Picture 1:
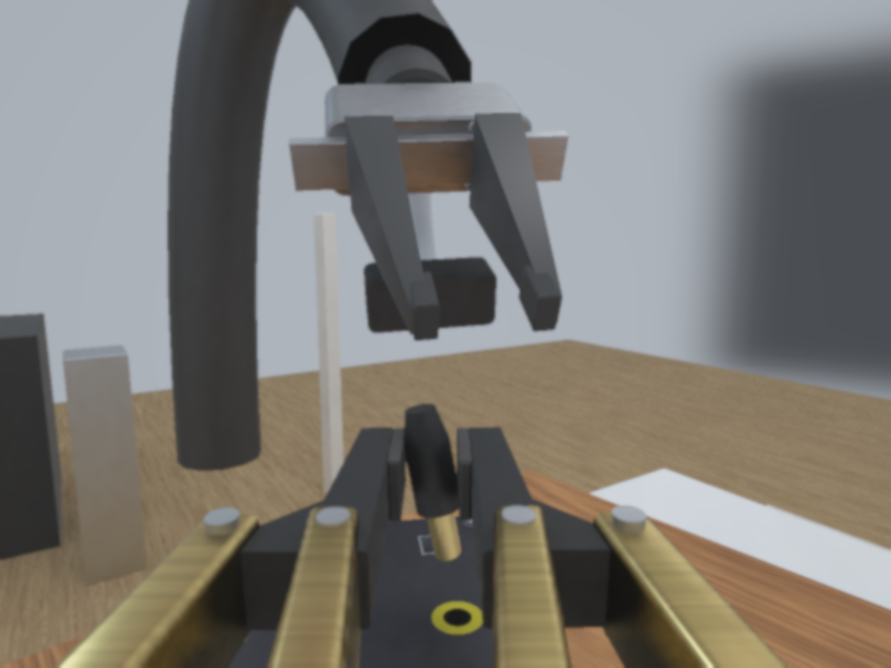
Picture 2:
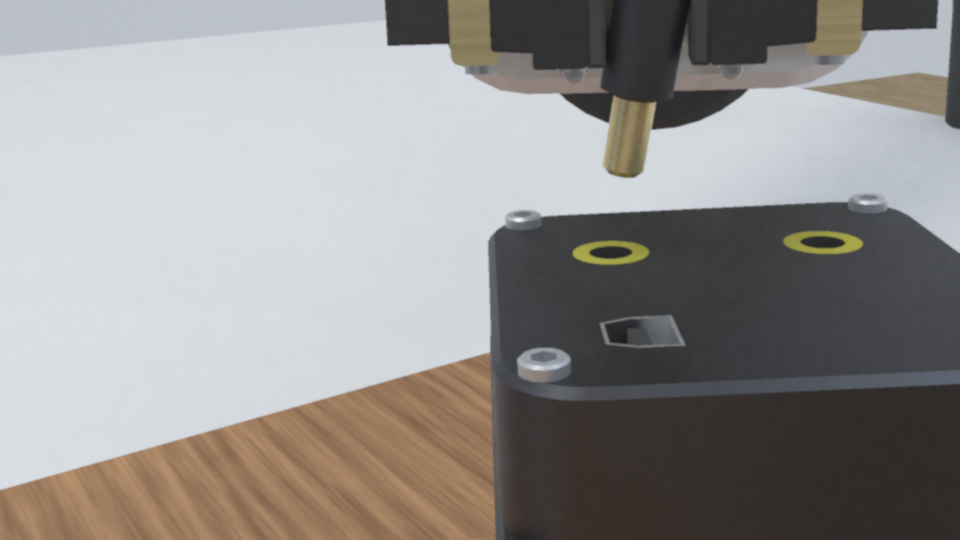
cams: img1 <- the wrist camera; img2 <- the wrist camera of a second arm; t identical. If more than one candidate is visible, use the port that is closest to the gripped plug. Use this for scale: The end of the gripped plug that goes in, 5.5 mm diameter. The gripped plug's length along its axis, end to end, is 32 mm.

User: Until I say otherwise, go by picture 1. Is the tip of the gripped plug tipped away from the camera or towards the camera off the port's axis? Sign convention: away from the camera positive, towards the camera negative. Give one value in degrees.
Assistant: 0.4
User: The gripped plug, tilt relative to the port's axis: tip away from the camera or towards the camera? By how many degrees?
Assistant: 0.4 degrees away
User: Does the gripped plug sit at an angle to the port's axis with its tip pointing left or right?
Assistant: right
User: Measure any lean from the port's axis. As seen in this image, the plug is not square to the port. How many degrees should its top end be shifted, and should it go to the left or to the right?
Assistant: 10.1 degrees, to the right
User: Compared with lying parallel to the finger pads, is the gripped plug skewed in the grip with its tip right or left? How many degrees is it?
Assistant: 10.1 degrees right
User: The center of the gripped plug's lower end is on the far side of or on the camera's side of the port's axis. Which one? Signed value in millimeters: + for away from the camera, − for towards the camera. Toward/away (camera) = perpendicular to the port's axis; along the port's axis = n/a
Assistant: 2.8
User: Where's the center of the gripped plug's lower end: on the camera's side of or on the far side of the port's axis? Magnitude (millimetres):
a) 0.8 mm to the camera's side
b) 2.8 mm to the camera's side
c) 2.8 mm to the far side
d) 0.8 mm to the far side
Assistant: c
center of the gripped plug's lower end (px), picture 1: (448, 556)
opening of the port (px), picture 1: (457, 617)
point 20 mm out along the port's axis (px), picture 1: (457, 525)
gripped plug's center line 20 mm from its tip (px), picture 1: (431, 465)
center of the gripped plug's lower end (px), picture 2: (621, 174)
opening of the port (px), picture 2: (610, 252)
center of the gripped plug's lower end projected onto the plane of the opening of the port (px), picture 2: (622, 258)
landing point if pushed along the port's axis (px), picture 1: (448, 608)
